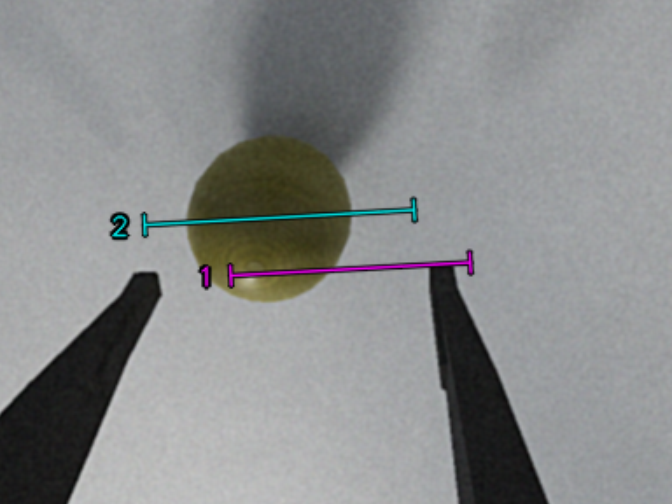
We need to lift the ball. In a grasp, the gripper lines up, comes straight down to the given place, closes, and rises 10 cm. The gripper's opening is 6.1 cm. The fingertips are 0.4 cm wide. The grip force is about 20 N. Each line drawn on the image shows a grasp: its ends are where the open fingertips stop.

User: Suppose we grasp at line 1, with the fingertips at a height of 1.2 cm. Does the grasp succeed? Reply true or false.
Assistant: false
